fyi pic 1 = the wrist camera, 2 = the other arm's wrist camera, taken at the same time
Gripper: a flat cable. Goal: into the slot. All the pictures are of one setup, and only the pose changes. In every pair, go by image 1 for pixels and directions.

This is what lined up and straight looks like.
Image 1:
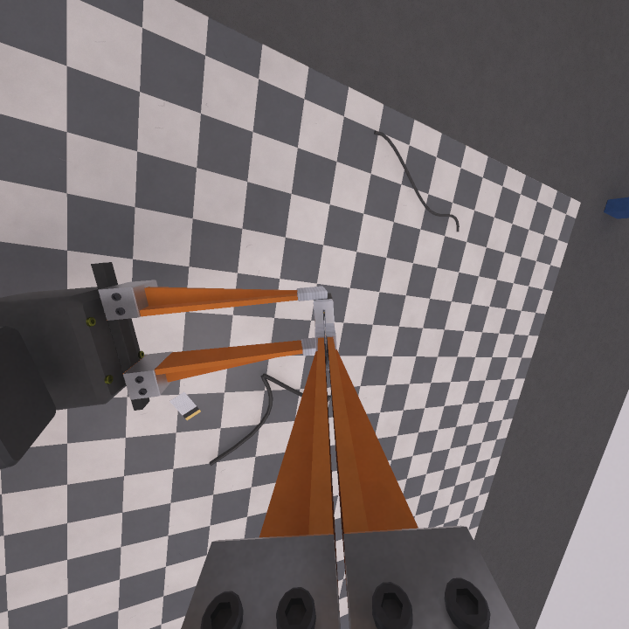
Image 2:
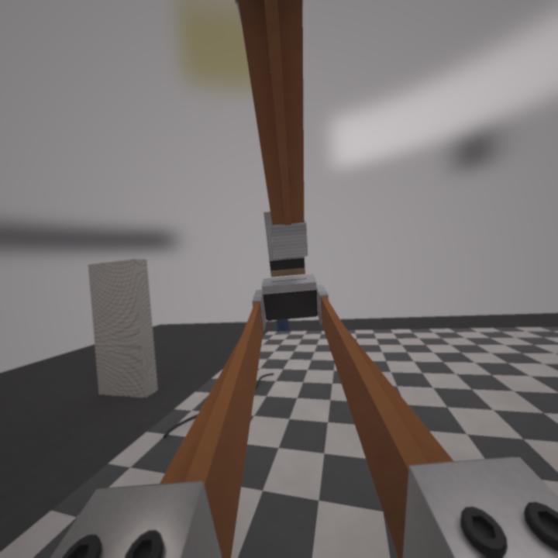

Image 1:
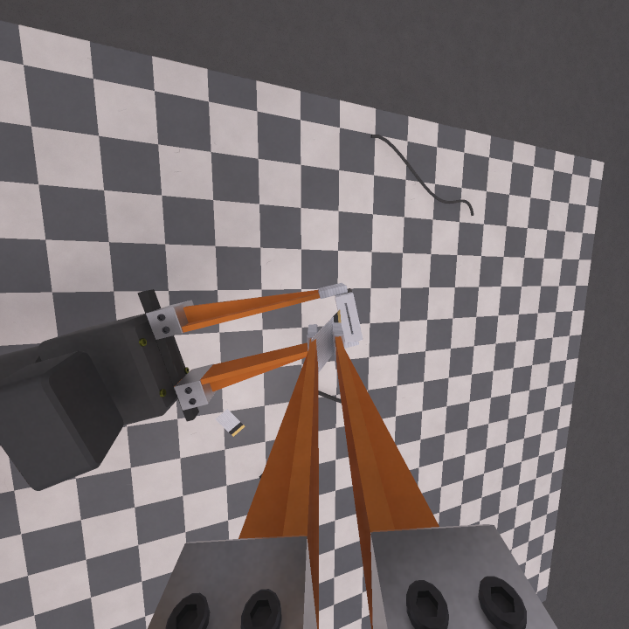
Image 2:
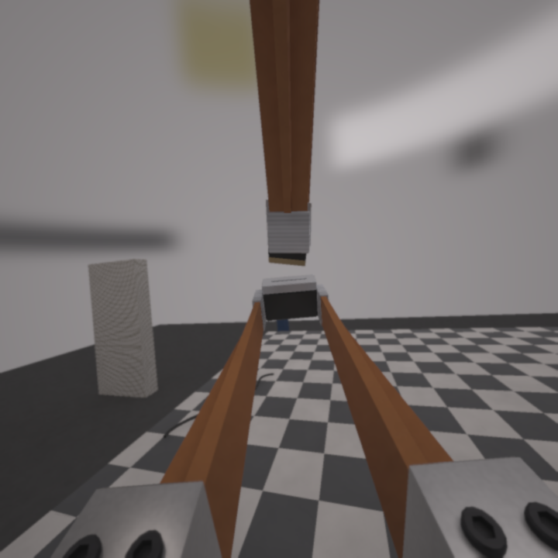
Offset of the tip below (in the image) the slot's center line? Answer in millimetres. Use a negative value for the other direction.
1.1
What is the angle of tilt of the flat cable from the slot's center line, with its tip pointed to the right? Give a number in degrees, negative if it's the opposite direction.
21
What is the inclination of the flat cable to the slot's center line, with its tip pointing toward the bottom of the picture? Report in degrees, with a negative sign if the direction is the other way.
-10
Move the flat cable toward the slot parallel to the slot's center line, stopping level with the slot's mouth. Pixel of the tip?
[340, 320]

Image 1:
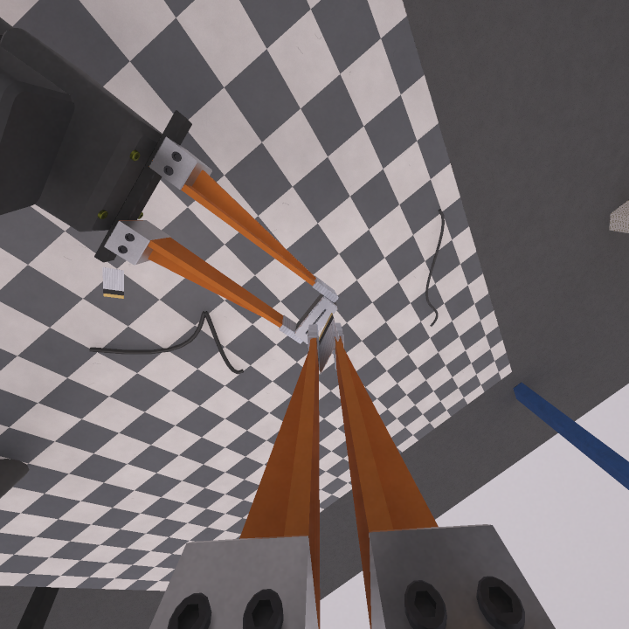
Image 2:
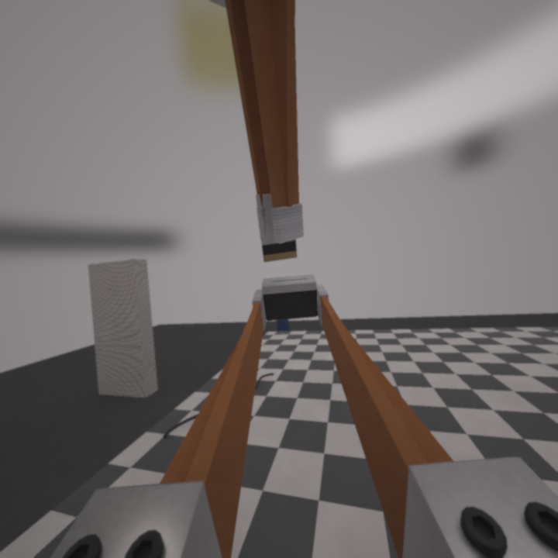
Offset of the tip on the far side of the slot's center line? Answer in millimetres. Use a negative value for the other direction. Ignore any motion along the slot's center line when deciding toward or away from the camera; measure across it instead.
-0.2
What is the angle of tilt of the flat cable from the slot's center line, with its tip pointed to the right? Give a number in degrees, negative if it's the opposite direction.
-2
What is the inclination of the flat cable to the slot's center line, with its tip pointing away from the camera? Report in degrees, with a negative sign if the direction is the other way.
-2
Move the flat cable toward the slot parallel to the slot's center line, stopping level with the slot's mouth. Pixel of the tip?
[324, 321]

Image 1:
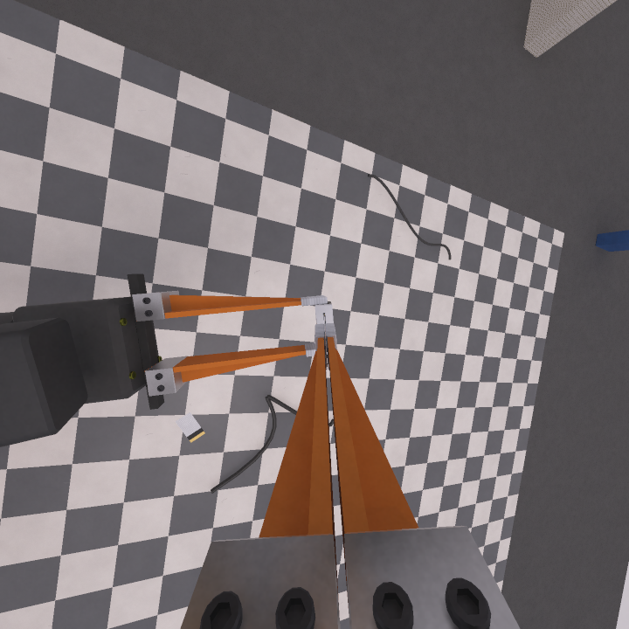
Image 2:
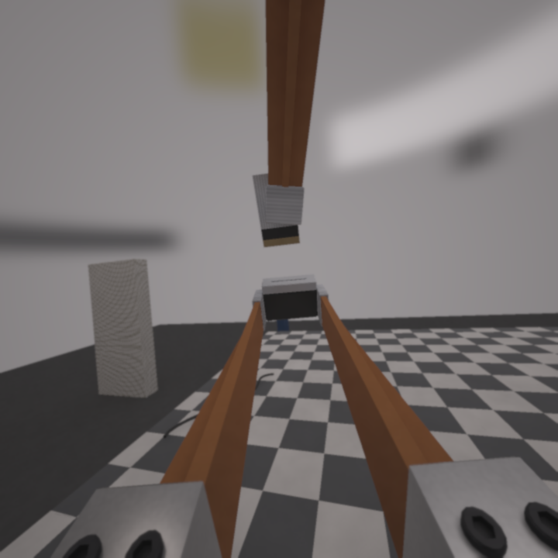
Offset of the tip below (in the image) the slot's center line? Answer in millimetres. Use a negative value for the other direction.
-2.1
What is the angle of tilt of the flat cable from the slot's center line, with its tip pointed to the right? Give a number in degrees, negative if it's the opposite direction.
0
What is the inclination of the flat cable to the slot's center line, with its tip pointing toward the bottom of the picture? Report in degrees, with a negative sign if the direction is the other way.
2
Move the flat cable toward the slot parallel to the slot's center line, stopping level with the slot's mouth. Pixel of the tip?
[325, 324]
